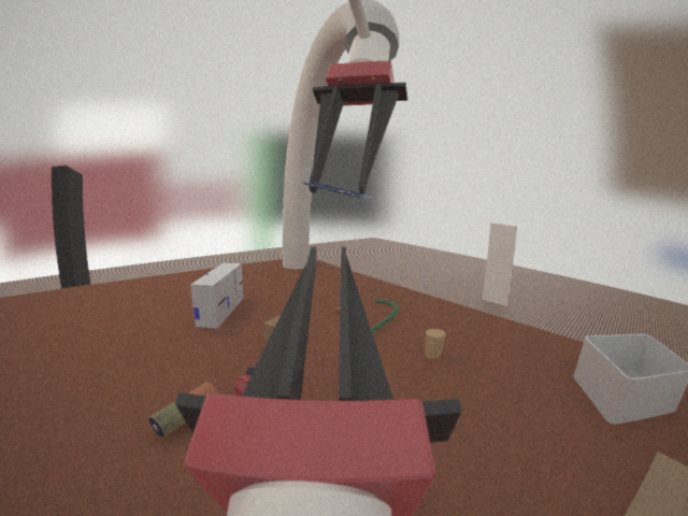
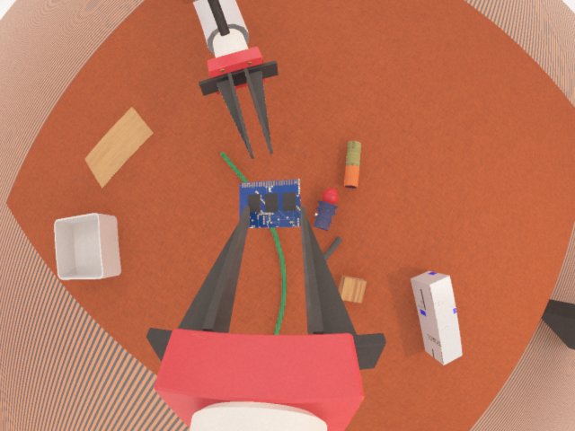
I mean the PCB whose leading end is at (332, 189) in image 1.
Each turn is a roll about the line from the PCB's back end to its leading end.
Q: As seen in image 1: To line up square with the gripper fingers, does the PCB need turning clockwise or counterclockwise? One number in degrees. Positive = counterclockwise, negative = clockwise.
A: +12
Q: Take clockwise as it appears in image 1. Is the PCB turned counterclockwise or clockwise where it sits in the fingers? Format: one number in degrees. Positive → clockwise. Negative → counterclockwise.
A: +12
